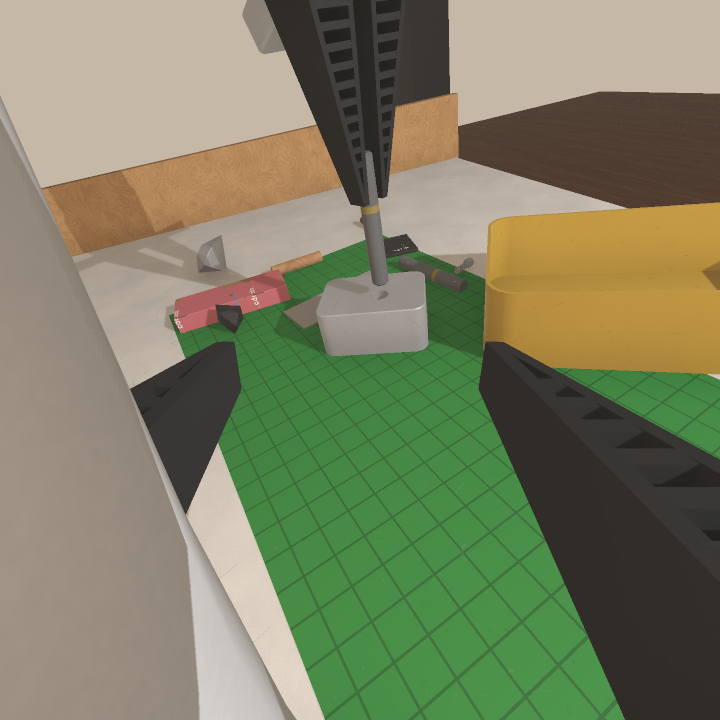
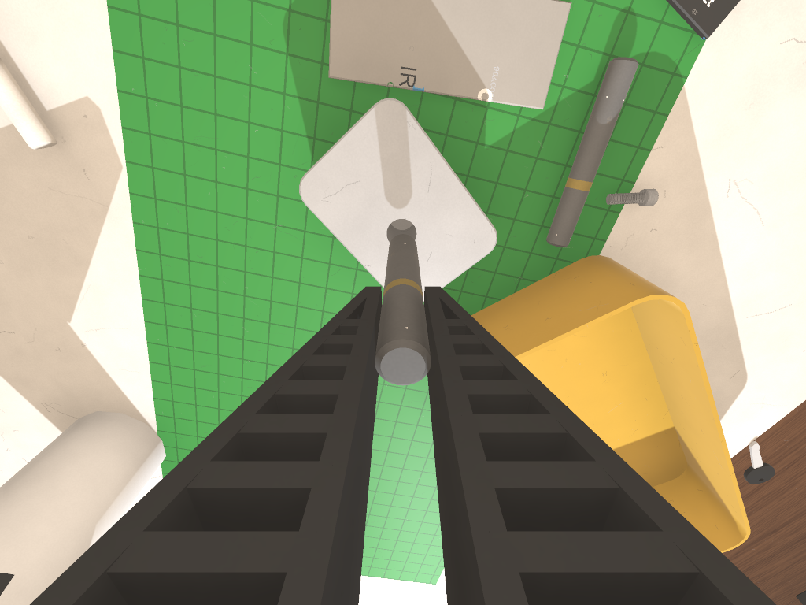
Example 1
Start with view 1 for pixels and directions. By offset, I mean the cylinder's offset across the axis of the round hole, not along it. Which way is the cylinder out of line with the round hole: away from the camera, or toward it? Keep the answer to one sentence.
It is out of line toward the camera.
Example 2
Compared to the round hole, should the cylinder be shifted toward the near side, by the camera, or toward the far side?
Toward the far side, 2 mm.
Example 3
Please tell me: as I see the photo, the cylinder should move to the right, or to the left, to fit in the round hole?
To the left
